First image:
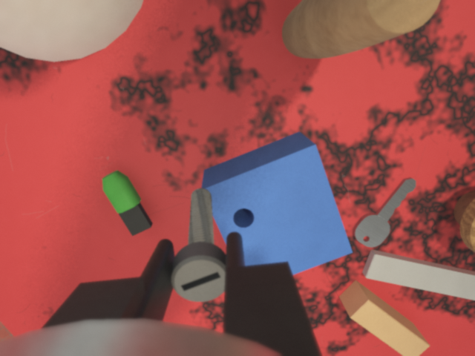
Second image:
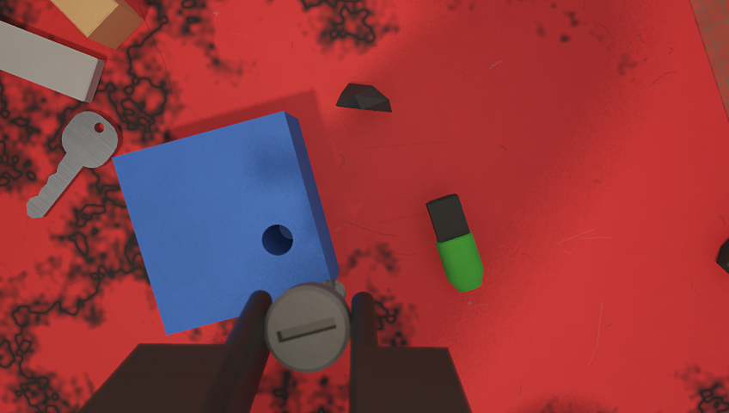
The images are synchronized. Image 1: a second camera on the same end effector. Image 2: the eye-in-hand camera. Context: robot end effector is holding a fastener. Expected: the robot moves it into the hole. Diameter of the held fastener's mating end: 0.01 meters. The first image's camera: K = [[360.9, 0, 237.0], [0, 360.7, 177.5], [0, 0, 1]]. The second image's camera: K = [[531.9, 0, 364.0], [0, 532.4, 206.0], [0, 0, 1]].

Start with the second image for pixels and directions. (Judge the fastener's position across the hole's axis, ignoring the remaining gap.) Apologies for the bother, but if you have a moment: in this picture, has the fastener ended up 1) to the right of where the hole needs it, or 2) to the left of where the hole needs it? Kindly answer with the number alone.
1
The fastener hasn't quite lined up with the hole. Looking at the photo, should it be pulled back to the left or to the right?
It should be pulled back to the left.
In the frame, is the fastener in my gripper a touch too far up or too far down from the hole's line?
down
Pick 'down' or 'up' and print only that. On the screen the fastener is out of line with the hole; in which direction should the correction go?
up
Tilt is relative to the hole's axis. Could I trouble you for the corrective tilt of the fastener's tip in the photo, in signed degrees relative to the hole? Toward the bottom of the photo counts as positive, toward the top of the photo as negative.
-7°
